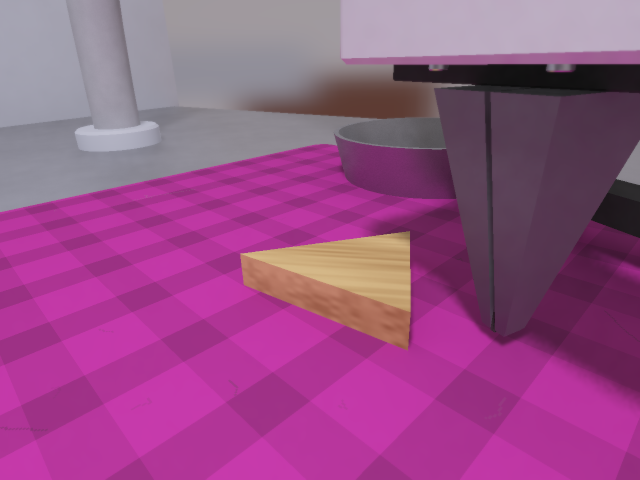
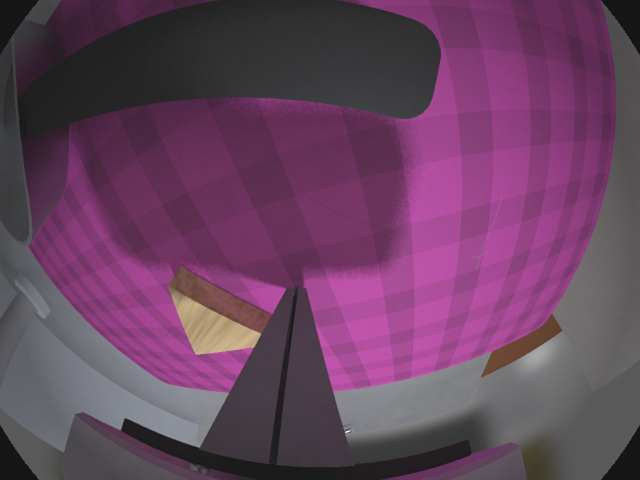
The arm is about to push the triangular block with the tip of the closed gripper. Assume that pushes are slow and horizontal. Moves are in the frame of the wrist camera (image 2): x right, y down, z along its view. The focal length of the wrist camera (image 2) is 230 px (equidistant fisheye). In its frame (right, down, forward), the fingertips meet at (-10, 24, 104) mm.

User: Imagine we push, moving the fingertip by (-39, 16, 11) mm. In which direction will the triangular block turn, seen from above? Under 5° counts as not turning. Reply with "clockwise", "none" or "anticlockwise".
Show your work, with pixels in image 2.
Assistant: The push goes from (297, 293) to (229, 313).
In image 2, it goes mostly left.
The center of mass is at (216, 323). Projected to the push's height, it's at (217, 319).
The push's line passes through the center of mass.
Pushing left, through the center of mass, slides it with almost no turn.
Answer: none
